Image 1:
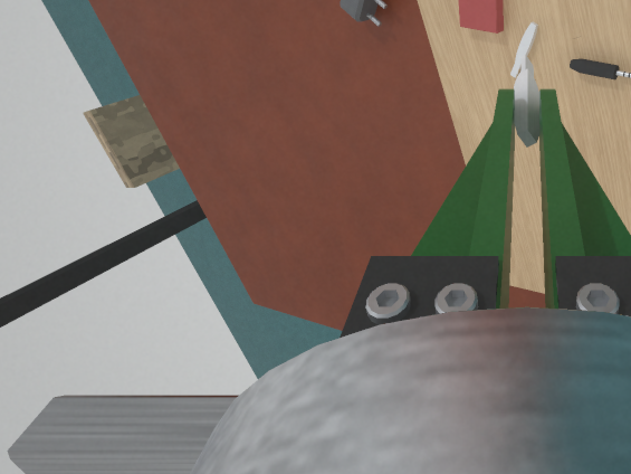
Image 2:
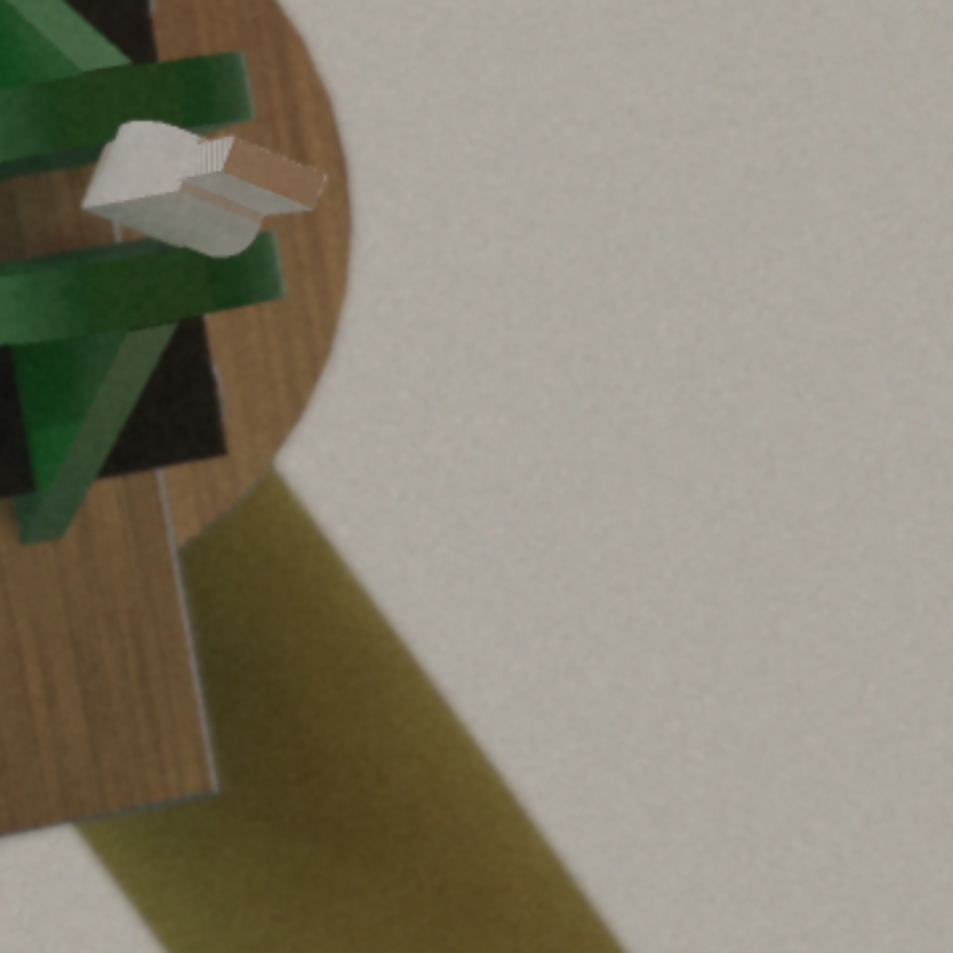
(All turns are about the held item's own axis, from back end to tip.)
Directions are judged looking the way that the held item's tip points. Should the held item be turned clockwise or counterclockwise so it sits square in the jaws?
clockwise
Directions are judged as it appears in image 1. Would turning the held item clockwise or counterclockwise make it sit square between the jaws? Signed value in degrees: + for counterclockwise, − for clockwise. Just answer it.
-32
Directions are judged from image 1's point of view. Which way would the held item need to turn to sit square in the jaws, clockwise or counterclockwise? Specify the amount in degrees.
clockwise, 32°
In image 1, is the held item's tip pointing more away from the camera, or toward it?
away
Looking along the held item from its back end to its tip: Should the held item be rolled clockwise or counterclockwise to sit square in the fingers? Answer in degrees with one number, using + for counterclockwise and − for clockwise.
-32
